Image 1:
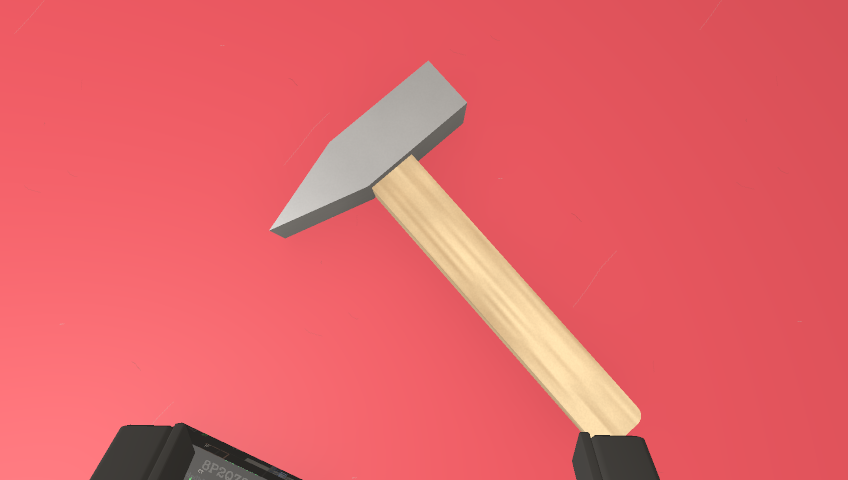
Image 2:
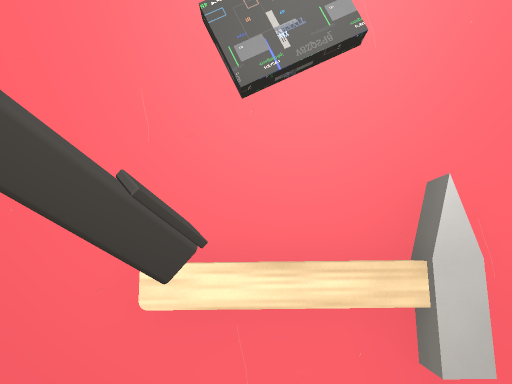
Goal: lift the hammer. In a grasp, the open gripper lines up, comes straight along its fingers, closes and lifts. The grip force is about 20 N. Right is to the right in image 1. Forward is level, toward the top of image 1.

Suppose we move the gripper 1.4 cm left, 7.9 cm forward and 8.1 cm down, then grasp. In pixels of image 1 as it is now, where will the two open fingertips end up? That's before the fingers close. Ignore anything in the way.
(255, 190) and (480, 195)

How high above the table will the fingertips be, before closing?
3.4 cm

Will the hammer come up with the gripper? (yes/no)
no

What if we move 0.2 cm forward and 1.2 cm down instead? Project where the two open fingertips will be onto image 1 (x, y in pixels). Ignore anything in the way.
(211, 417) and (561, 424)

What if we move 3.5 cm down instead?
(242, 411) and (544, 418)
